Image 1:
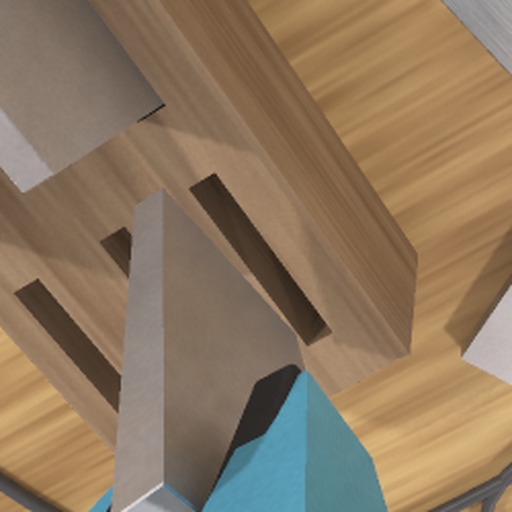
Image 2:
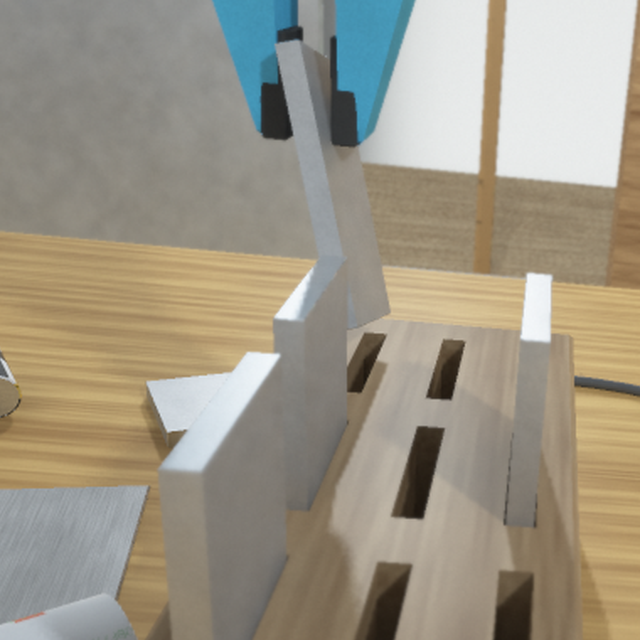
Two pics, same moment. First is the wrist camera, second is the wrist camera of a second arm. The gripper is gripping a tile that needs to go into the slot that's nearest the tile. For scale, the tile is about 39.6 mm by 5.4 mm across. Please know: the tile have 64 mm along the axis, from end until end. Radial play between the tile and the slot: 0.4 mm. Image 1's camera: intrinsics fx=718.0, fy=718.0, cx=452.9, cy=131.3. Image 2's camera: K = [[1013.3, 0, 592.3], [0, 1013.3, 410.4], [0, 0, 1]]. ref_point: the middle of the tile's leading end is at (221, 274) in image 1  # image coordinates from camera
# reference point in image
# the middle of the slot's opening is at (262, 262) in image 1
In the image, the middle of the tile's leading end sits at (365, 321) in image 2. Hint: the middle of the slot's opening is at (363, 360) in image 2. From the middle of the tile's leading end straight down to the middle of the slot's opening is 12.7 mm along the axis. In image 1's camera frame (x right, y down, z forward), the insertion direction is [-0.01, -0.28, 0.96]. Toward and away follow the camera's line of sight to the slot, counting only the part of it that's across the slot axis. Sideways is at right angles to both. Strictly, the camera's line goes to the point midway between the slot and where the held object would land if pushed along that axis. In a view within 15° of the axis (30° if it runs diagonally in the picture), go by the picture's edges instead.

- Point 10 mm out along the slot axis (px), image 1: (249, 287)
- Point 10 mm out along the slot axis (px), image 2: (363, 324)
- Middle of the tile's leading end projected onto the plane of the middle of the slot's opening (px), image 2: (364, 369)

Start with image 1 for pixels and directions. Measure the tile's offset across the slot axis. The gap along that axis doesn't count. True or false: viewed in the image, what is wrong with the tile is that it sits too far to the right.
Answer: False

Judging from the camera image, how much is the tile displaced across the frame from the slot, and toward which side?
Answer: 6 mm toward the left

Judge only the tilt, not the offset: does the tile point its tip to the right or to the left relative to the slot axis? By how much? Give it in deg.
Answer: Left, 20°

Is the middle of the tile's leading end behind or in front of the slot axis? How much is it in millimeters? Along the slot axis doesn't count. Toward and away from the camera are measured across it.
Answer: In front, 1 mm
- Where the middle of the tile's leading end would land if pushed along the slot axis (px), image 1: (240, 244)
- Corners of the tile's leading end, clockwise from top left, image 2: (334, 331), (371, 316), (391, 313), (357, 328)
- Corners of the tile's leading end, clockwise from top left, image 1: (134, 205), (163, 187), (295, 333), (271, 350)
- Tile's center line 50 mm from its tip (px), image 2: (323, 115)
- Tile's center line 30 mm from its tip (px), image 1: (236, 384)
